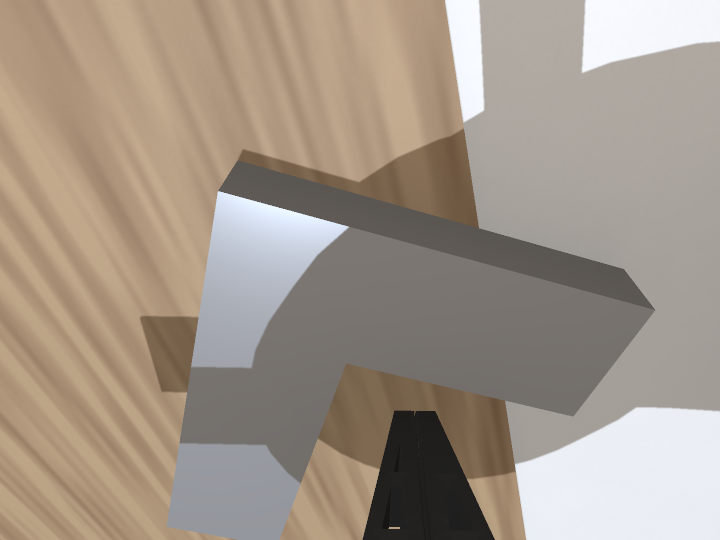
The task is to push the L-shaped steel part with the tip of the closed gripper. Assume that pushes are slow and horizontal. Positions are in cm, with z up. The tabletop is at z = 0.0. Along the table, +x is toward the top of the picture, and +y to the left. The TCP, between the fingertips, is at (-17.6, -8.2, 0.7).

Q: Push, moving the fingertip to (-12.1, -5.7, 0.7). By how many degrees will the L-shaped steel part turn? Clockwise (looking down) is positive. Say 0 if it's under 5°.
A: -29

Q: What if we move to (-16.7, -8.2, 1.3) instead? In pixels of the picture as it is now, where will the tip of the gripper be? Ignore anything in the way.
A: (417, 415)

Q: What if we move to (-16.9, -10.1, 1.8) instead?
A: (517, 444)

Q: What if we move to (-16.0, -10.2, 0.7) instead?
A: (518, 370)
